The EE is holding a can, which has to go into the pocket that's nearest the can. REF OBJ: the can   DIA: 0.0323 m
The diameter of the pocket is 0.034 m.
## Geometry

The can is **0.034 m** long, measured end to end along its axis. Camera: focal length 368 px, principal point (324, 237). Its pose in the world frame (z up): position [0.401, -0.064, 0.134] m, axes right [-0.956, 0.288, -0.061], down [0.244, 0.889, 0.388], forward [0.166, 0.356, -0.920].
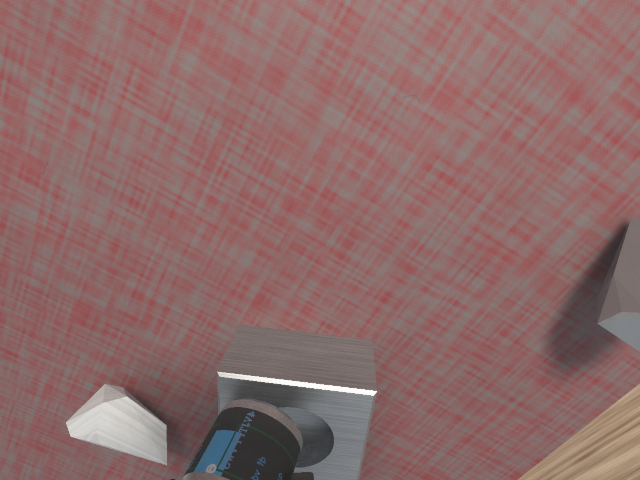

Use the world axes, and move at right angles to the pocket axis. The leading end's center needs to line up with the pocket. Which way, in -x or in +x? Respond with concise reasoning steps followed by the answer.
Move right ≈ 11.8 mm, along [-0.89, 0.47, 0.00]
Move away from the camera ≈ 12.1 mm, along [0.47, 0.89, 0.00]
x: 11.8 × -0.89 + 12.1 × 0.47 = -4.8 mm
=> -x
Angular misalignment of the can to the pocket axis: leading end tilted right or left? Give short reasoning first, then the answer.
Leading end at (263, 424)
10 mm back along its center line: (251, 450)
If it were straight, that would be at (257, 448)
The difference has a component of 5.4 px left
At about 2.87 px/mm, that's 5.4 / 2.87 = 1.9 mm
Its rear end leans asin(1.9 / 10) = 11° that way, so its leading end points right
=> Right
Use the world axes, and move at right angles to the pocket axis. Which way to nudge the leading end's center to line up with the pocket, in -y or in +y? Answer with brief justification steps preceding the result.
Move right ≈ 11.8 mm, along [-0.89, 0.47, 0.00]
Move away from the camera ≈ 12.1 mm, along [0.47, 0.89, 0.00]
y: 11.8 × 0.47 + 12.1 × 0.89 = 16.3 mm
=> +y
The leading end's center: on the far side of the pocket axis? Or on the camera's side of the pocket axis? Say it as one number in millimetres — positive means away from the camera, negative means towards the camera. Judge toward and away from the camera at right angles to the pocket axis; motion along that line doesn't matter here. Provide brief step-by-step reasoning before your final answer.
Leading end at (263, 424), pocket at (291, 438)
Gap along the axis ≈ 5.7 mm
Pushed straight in, it lands at (266, 411)
Its miss has a component of 21.9 px towards the camera
Scale that way ≈ 1.82 px/mm
Offset = 21.9 / 1.82 = 12.0 mm
=> -12.0
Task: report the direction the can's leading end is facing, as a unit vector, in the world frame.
[-0.25, -0.07, -0.97]
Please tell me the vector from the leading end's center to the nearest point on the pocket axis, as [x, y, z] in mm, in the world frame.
[-4.8, 16.2, 0.0]
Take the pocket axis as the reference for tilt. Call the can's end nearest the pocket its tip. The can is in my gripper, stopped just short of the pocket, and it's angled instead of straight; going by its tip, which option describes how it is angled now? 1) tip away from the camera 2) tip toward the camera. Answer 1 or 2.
2
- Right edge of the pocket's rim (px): (333, 446)
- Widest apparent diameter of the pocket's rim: 85 px
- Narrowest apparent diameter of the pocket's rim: 59 px
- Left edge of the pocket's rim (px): (250, 430)
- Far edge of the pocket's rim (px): (285, 466)
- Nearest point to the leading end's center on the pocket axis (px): (289, 451)
